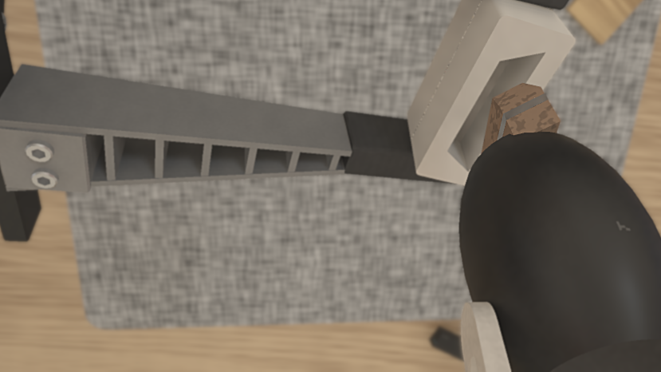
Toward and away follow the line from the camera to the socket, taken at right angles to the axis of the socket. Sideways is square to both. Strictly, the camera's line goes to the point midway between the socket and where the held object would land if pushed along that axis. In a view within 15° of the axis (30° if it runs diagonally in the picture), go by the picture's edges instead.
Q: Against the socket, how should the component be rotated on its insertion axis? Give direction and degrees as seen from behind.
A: Clockwise 21.0°

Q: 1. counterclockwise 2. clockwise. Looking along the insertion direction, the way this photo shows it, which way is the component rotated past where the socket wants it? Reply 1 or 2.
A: 1

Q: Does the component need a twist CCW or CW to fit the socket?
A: It needs a 21.0° twist CW.

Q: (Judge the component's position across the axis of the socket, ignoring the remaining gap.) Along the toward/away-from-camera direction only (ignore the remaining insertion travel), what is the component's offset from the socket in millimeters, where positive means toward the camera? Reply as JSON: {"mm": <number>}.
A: {"mm": 2}

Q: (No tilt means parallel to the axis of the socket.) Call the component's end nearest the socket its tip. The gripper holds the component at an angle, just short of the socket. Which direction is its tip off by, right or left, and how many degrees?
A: Left, 1.9 degrees

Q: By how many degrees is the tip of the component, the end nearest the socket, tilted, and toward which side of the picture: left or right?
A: 1.9° to the left

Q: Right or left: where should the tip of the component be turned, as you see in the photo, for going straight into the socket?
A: right

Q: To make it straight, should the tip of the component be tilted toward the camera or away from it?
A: The tip should be tilted 6.2° away from the camera.
